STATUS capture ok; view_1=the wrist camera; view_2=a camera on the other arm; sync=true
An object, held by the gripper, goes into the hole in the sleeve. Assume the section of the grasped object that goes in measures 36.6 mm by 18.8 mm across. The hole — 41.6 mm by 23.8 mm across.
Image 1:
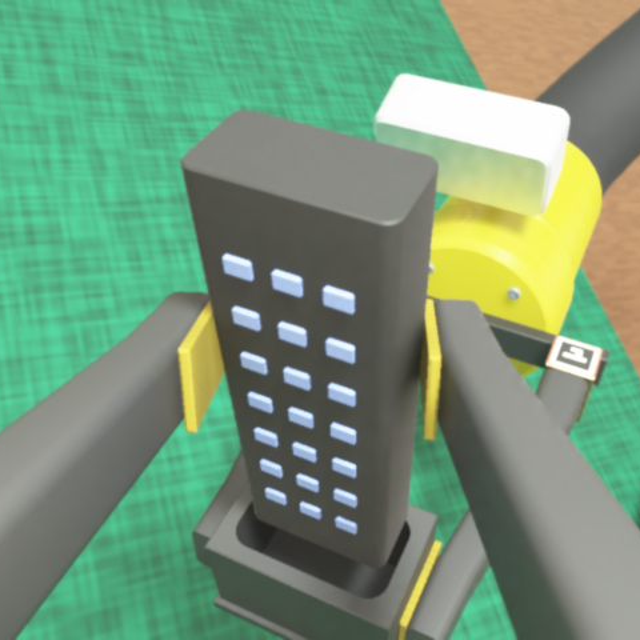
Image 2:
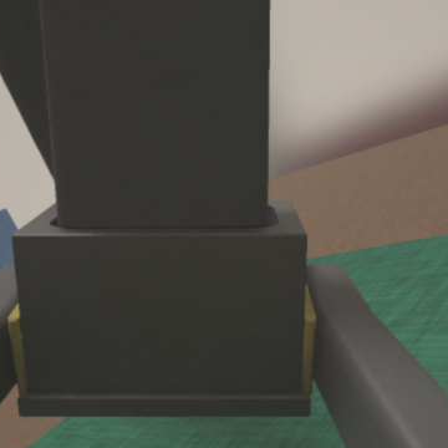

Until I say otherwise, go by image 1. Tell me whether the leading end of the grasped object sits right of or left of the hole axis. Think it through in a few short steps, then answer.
Tip at [331, 512], hole at [323, 530]
Gap along the axis ≈ 0.4 mm
Pushed straight in, it lands at [331, 513]
Its miss has a component of 9.3 px right
Scale that way ≈ 3.93 px/mm
Offset = 9.3 / 3.93 = 2.4 mm
Final answer: Right
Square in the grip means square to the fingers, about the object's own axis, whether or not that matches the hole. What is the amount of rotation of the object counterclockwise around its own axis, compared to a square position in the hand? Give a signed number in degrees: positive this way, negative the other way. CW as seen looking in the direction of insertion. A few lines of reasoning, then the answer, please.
Across its tip, its midline runs from [269, 487] to [396, 539]
Square in the fingers, that would run from [260, 510] to [402, 515]
So it's rolled about 22° clockwise
Final answer: -22
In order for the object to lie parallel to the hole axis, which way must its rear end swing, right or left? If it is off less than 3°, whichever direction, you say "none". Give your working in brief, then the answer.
Tip at [331, 512]
50 mm back along its center line: [323, 391]
If it were straight, that would be at [323, 389]
The difference has a component of 0.1 px left
At about 4.82 px/mm, that's 0.1 / 4.82 = 0.0 mm
Its rear end leans asin(0.0 / 50) = 0° that way
Final answer: none
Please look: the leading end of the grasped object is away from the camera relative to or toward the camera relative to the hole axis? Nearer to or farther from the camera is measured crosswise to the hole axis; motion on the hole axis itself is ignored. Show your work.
Image 1: tip at [331, 512], hole at [323, 530]
Image 2: tip at [166, 218], hole at [167, 214]
Let g be the gap along the axis, d the offset away from image 1's camera, and s the offset to the right in image 1
s ≈ 2.4 mm
In image 1 it looks 4.0 mm out along the axis: 0.48 g + 0.88 d - 0.01 s = 4.0
In image 2 it looks -0.6 mm out along the axis: 0.98 g - 0.18 d - 0.08 s = -0.6
Solving: g = 0.4 mm, d = 4.4 mm
Final answer: Away
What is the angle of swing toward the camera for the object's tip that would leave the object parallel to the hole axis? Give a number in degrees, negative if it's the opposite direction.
1
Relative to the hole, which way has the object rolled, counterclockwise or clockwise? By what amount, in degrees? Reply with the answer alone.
0°
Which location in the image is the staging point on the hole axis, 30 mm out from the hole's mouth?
[318, 463]
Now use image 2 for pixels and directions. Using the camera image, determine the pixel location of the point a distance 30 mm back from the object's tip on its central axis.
[160, 44]
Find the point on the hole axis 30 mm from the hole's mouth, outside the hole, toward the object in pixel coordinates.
[162, 47]
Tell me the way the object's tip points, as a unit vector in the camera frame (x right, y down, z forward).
[0.01, 0.95, 0.30]
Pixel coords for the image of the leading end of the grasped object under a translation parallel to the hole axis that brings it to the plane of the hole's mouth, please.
[166, 220]
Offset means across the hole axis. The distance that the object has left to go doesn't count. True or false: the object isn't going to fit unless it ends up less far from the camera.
False
